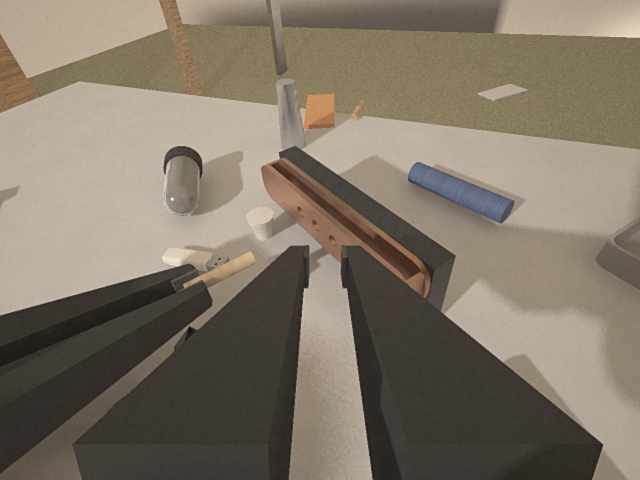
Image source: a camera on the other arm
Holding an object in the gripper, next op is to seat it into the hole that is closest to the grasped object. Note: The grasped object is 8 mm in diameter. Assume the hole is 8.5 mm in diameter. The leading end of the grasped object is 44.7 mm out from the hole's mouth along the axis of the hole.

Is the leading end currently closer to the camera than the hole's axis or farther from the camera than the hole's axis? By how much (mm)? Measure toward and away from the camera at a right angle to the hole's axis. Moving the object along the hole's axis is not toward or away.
0.2 mm farther
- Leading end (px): (252, 257)
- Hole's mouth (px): (315, 225)
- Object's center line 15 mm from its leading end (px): (229, 269)
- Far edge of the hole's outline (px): (313, 227)
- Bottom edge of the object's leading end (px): (255, 263)
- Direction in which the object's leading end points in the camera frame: [0.82, -0.43, 0.38]
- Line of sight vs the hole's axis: 67 deg
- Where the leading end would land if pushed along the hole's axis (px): (315, 225)
